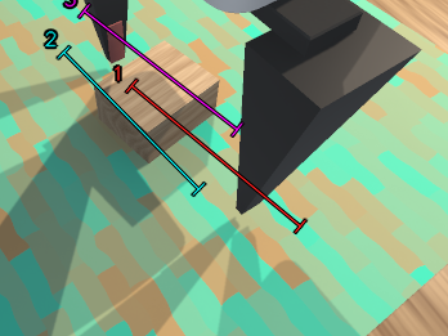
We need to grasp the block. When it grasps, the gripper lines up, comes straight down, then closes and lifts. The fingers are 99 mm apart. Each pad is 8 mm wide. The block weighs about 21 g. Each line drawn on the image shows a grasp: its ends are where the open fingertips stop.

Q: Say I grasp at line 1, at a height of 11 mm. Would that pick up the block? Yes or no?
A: No
